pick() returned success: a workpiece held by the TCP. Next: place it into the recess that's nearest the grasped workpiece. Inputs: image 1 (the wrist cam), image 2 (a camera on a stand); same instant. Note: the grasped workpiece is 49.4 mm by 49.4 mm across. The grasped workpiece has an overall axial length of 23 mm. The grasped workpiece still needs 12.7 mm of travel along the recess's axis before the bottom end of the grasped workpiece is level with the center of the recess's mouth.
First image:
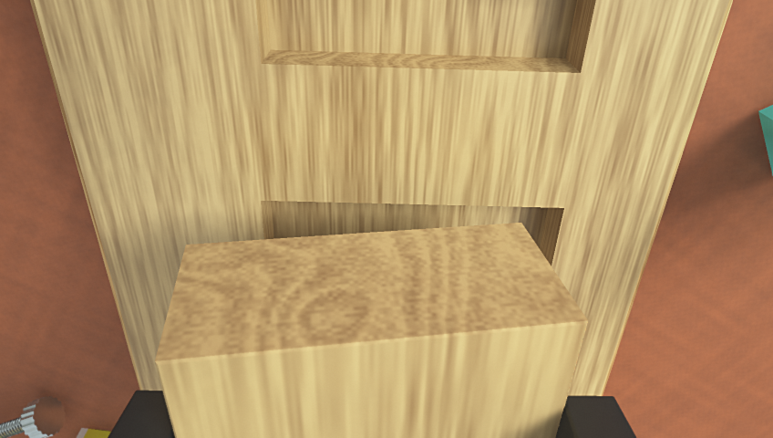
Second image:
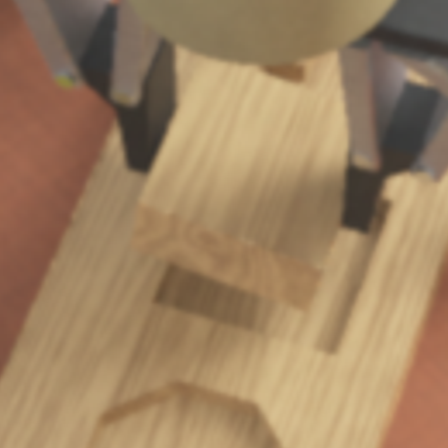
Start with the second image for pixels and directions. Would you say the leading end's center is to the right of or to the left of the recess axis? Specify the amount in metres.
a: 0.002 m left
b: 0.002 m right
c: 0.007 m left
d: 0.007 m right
c
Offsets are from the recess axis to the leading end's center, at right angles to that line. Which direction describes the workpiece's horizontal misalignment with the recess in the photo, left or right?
Left
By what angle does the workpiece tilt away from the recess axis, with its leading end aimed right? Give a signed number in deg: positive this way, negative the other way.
-8
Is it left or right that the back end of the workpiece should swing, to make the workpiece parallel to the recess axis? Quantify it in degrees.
8° left
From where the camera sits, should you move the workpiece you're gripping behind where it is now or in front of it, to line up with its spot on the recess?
In front
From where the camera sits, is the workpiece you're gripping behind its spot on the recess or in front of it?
Behind
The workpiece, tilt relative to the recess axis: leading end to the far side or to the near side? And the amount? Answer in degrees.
3° to the far side
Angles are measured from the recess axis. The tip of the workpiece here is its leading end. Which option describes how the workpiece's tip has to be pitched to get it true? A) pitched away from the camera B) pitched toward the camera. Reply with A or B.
B
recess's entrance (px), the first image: (405, 320)
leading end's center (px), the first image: (361, 354)
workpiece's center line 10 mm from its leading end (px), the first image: (368, 400)
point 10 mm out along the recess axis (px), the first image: (407, 358)
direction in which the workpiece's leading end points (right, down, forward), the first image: [-0.15, -0.52, 0.84]
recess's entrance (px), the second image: (273, 250)
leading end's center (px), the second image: (249, 205)
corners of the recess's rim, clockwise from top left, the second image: (215, 150), (393, 200), (336, 355), (151, 302)
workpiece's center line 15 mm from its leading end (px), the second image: (257, 174)
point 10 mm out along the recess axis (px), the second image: (274, 229)
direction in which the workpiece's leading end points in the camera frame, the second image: [-0.12, 0.37, 0.92]
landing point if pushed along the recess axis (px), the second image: (249, 232)
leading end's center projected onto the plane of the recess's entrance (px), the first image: (363, 305)
